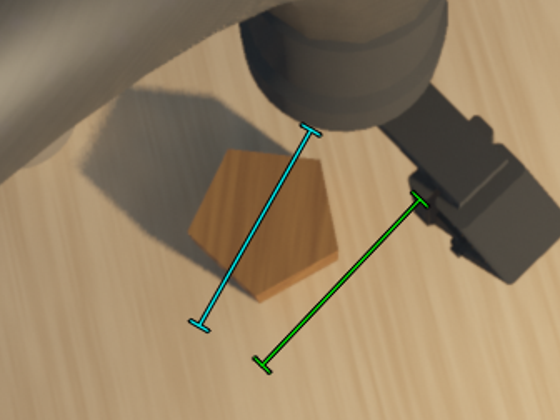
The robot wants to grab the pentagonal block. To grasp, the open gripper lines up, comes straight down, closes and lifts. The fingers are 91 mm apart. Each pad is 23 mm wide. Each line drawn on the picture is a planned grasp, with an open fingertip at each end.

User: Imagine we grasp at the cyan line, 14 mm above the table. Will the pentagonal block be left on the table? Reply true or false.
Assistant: false
